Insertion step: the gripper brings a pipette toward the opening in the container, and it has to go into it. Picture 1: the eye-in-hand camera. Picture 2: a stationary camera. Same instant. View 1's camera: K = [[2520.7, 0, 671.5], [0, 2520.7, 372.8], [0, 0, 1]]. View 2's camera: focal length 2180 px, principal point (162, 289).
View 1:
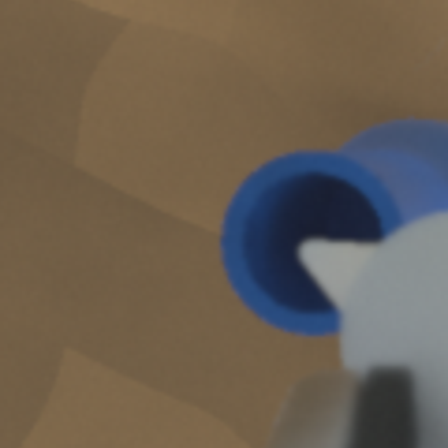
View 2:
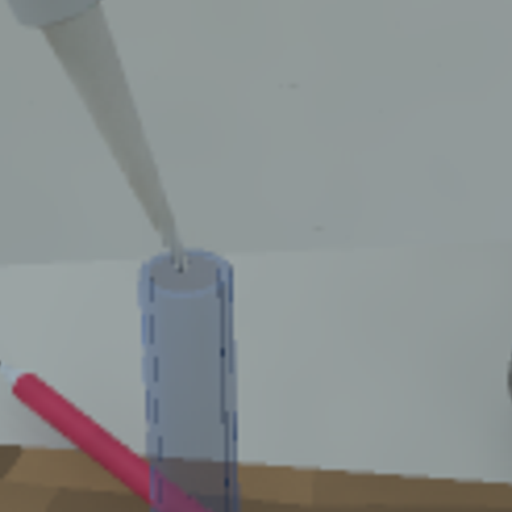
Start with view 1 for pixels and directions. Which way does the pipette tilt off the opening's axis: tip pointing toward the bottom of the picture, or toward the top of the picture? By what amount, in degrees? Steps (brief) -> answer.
Tip at (312, 253)
30 mm back along its center line: (391, 295)
If it were straight, that would be at (250, 270)
The difference has a component of 26.6 px toward the bottom of the picture
At about 14.48 px/mm, that's 26.6 / 14.48 = 1.8 mm
Its tail end leans asin(1.8 / 30) = 3° that way, so its tip points toward the top of the picture
Final answer: 3 deg up
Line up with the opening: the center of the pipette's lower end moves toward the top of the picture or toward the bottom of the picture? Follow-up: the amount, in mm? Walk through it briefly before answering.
Tip at (312, 253), opening at (313, 243)
Gap along the axis ≈ 0.5 mm
Pushed straight in, it lands at (313, 252)
Its miss has a component of 9.4 px toward the bottom of the picture
Scale that way ≈ 12.4 px/mm
Offset = 9.4 / 12.4 = 0.8 mm
Final answer: 0.8 mm up
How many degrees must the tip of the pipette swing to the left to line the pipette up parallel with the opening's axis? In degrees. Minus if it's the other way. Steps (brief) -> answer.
Tip at (312, 253)
30 mm back along its center line: (391, 295)
If it were straight, that would be at (250, 270)
The difference has a component of 138.0 px to the right
At about 14.49 px/mm, that's 138.0 / 14.49 = 9.5 mm
Its tail end leans asin(9.5 / 30) = 18° that way, so its tip points to the left
Final answer: -18
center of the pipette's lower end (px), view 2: (183, 268)
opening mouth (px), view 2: (185, 273)
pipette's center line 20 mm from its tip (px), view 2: (138, 166)
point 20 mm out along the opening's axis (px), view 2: (180, 161)
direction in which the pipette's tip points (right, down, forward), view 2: [0.36, 0.78, 0.51]
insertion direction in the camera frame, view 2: [0.04, 0.86, 0.52]
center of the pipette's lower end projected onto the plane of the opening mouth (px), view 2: (184, 270)
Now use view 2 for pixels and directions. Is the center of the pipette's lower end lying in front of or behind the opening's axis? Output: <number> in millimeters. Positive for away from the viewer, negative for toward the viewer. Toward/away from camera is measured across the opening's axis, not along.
+0.7
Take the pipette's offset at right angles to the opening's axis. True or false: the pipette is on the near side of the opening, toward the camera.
False
